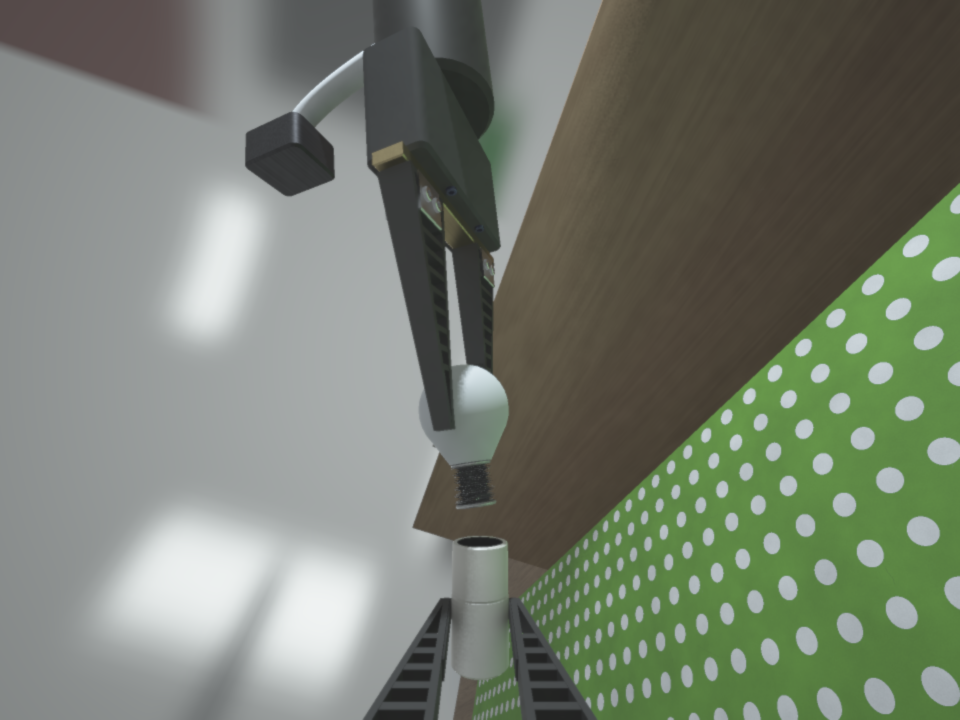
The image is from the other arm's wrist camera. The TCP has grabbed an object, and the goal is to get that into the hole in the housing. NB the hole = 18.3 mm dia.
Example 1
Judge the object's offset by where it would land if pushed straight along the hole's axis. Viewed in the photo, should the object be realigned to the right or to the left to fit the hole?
Right

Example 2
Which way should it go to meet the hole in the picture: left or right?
Right

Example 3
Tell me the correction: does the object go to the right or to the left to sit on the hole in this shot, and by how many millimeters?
To the right, 1 millimeter

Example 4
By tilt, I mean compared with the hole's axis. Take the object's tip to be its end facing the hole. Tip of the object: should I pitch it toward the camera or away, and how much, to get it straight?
Away, 4°

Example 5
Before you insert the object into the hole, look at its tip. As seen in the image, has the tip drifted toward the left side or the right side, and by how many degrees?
The right side, 8 degrees
